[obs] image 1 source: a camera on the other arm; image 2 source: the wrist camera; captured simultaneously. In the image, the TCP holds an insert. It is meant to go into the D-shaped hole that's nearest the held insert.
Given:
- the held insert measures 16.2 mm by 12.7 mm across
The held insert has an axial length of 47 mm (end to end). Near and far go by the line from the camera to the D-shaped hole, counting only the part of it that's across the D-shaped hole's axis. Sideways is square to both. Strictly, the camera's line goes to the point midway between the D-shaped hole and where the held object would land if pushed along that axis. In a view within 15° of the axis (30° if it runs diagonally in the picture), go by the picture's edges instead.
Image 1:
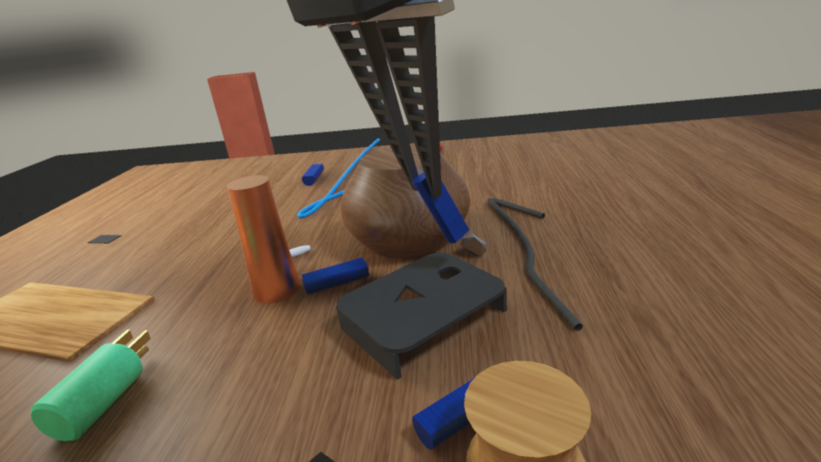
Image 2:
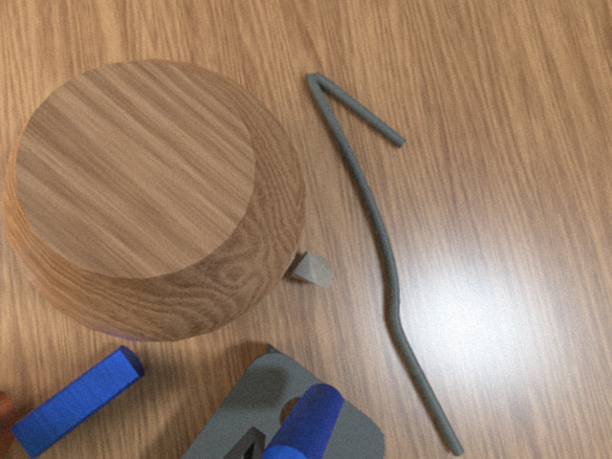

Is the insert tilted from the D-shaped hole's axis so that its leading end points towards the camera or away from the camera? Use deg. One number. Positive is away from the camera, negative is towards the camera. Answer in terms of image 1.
0

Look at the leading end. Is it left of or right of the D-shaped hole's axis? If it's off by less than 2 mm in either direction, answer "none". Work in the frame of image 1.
Right

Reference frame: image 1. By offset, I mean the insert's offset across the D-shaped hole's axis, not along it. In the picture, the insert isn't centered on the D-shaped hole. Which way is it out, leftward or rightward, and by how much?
Rightward, 7.5 mm

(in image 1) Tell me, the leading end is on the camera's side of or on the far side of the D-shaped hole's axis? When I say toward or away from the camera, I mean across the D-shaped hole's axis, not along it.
Far side

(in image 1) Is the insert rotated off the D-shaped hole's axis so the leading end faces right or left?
Right
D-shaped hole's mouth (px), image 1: (449, 272)
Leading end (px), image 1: (458, 235)
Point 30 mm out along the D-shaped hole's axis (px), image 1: (446, 232)
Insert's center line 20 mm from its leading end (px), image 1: (444, 211)
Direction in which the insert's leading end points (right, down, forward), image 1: [0.50, 0.79, 0.36]
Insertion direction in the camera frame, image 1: [0.10, 0.90, 0.43]
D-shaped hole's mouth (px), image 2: (299, 418)
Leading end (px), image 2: (323, 406)
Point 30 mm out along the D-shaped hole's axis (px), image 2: (312, 448)
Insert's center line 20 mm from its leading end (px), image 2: (310, 430)
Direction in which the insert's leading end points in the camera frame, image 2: [0.24, 0.07, 0.97]
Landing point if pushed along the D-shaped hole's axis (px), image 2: (312, 390)
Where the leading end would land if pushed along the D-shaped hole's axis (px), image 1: (460, 264)

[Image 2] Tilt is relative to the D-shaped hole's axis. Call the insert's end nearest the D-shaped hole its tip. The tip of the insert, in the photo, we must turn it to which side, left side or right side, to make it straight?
left
